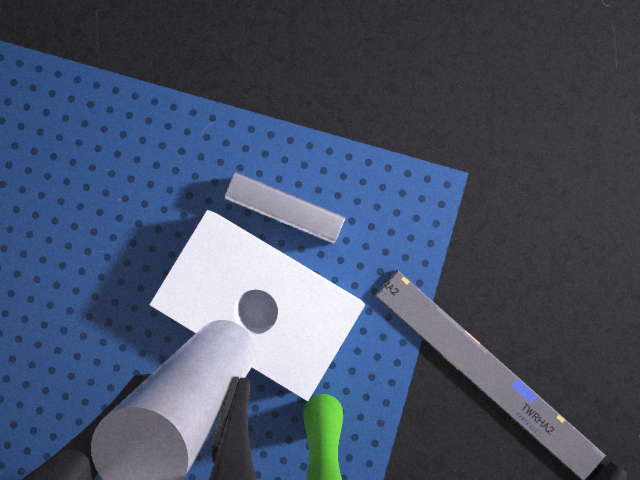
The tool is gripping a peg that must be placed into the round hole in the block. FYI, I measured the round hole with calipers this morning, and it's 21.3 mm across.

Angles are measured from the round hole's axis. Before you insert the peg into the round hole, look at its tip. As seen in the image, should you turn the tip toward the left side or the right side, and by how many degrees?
The left side, 6 degrees
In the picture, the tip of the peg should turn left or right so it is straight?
left
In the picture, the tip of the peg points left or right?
right
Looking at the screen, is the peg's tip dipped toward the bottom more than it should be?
No
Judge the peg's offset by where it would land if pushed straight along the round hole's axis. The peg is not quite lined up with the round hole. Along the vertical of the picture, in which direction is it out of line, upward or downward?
Downward
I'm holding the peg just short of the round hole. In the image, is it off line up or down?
down
